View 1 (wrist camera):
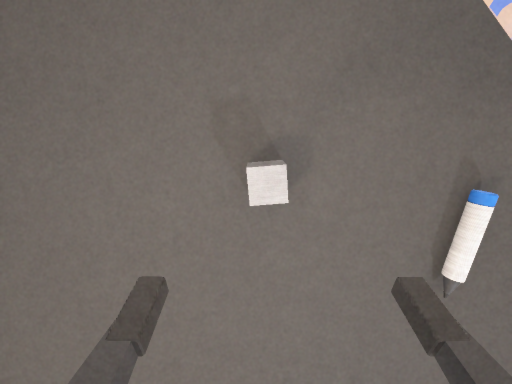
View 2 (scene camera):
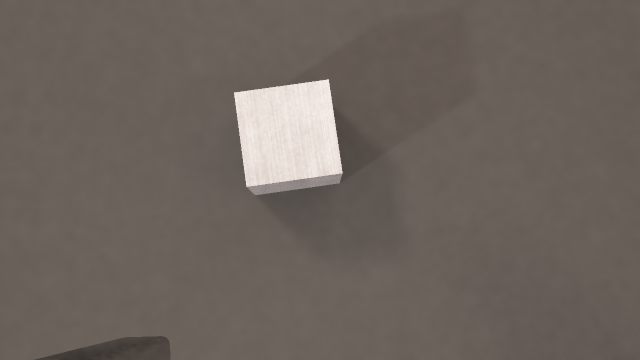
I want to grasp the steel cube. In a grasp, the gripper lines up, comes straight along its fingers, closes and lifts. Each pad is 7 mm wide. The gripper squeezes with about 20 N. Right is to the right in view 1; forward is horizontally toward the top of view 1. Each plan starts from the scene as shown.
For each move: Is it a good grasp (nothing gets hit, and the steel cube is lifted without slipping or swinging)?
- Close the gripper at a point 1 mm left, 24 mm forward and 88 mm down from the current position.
Yes.
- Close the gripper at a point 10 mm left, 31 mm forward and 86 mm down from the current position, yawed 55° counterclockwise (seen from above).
No.
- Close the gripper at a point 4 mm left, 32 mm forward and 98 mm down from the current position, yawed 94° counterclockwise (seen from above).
Yes.
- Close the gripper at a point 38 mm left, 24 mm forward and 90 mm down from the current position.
No.
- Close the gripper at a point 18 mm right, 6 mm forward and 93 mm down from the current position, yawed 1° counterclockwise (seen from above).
No.
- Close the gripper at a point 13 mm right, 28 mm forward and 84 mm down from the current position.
Yes.
